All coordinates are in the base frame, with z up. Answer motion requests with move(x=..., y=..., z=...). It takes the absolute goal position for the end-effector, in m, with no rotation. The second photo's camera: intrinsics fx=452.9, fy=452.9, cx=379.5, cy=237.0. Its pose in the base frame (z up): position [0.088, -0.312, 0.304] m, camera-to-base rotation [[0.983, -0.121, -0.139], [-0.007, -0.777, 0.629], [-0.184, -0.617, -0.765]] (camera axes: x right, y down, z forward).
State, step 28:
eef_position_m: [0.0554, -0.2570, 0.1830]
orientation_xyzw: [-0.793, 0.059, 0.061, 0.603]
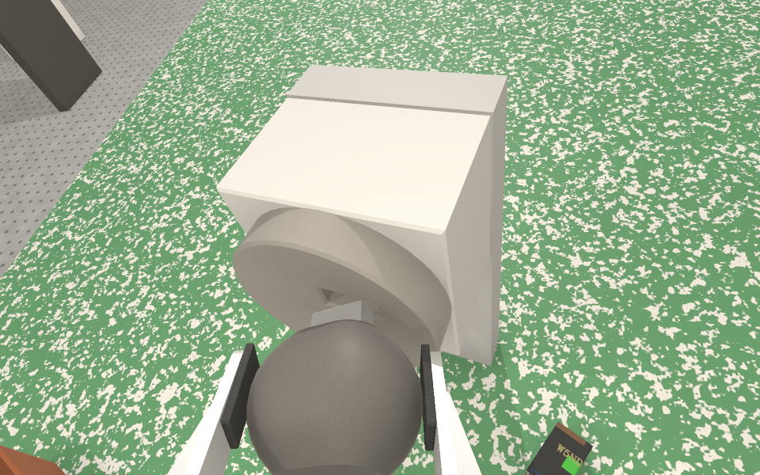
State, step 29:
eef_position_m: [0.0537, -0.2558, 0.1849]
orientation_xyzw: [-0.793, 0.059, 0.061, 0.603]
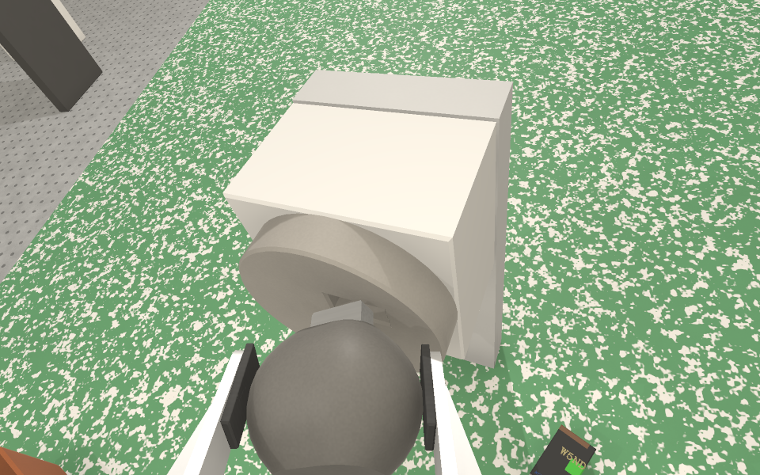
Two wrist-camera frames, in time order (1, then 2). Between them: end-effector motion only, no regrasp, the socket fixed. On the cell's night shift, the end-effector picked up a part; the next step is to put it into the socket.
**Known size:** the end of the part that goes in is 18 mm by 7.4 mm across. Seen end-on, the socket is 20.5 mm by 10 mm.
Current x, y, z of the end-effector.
[0.0537, -0.2558, 0.1849]

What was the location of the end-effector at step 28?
[0.0554, -0.2570, 0.1830]
